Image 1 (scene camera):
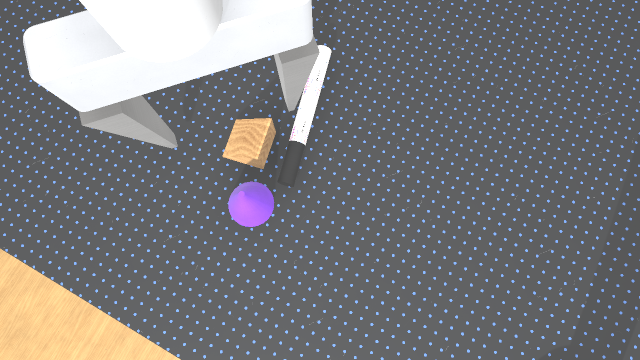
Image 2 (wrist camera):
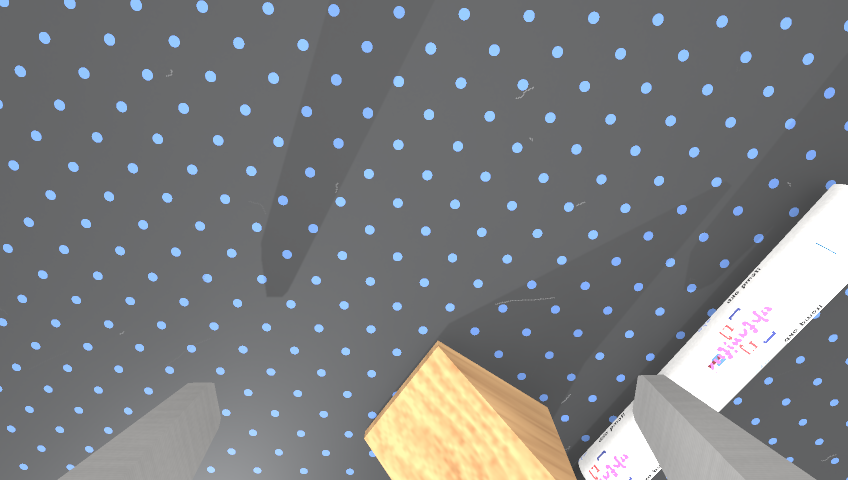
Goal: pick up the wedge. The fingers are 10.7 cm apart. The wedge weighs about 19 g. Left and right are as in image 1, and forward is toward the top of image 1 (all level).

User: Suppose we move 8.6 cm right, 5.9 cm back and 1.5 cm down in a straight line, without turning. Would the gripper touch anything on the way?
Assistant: Yes
